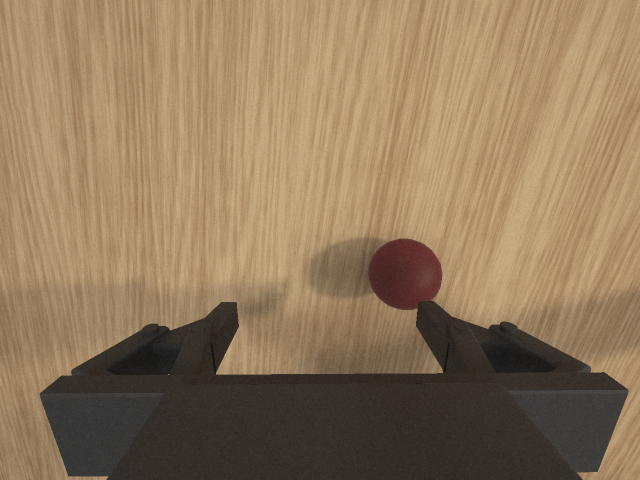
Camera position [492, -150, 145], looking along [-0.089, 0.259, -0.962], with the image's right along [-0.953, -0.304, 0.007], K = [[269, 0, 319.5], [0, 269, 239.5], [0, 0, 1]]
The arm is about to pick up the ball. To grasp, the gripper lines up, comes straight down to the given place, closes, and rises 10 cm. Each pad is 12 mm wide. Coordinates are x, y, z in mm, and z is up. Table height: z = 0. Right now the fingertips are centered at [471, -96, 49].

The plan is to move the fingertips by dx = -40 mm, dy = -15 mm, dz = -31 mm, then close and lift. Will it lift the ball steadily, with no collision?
Yes.
